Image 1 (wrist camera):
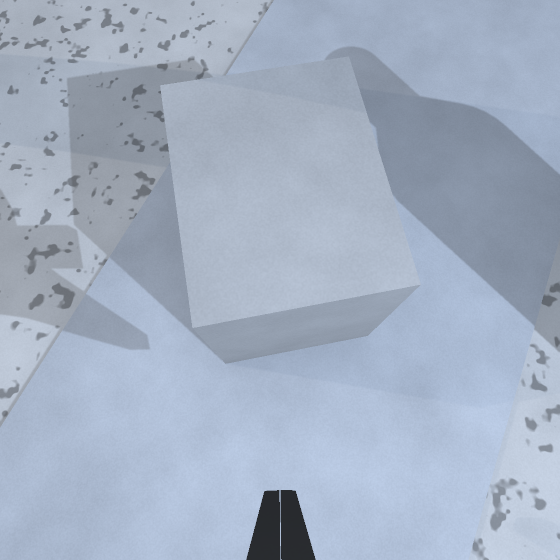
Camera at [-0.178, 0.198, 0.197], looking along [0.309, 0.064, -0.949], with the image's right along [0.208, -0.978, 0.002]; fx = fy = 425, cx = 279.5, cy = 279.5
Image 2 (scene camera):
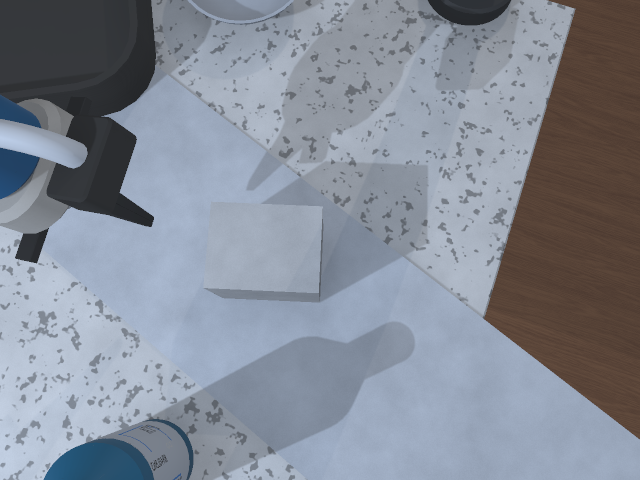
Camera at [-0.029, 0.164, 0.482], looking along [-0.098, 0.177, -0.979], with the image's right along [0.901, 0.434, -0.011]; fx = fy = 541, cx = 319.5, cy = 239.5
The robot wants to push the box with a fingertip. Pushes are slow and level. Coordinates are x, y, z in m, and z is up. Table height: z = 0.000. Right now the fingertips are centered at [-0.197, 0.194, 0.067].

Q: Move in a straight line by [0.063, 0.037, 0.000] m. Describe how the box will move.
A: It slides, and turns clockwise by about 15° (seen from above).

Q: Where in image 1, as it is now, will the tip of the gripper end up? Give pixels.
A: [209, 261]

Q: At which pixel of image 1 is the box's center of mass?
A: [279, 229]

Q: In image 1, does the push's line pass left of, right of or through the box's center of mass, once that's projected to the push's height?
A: Left of it
